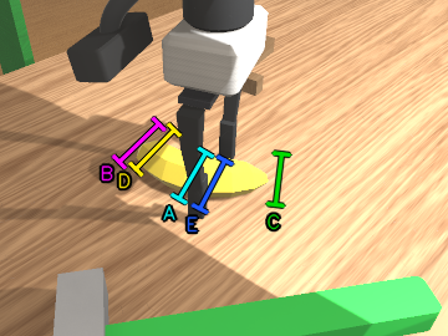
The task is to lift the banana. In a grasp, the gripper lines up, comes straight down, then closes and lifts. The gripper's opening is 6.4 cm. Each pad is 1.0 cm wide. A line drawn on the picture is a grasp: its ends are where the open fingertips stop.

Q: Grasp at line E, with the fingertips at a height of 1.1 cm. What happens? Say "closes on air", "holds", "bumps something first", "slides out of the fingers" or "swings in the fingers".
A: holds
